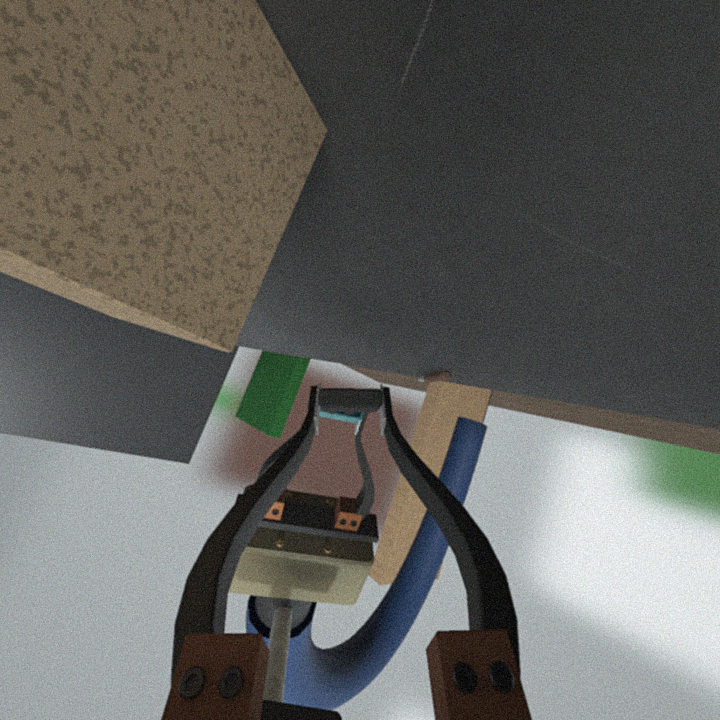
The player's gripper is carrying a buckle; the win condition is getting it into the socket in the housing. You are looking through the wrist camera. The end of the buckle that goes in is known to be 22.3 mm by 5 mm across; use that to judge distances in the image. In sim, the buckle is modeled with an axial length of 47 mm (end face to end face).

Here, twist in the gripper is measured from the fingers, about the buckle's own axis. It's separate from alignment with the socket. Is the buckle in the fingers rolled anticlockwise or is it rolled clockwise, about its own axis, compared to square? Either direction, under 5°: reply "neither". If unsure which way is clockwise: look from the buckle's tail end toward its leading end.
neither

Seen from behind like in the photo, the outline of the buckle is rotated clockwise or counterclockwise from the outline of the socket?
counterclockwise

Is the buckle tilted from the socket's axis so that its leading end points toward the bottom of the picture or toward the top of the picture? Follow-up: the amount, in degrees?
1° down

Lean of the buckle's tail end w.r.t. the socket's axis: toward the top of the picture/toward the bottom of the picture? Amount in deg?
1° up

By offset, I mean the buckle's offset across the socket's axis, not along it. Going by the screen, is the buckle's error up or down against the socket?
The error is down on the screen.

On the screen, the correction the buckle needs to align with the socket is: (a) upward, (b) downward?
(a) upward

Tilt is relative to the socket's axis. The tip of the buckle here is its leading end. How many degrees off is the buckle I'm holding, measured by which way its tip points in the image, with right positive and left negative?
9°
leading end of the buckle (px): (348, 410)
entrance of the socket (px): (342, 408)
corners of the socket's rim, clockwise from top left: (324, 399), (362, 407), (360, 417), (322, 410)
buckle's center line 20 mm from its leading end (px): (349, 405)
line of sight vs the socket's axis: 11°
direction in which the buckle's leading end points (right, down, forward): [-0.04, 0.25, 0.97]

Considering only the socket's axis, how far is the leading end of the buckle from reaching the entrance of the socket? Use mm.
Unclear from nearly end-on: roughly 13 to 34 mm. A look from the side would help.
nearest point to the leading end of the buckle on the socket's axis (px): (348, 405)
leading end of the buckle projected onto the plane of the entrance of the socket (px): (342, 413)
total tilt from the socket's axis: 10°
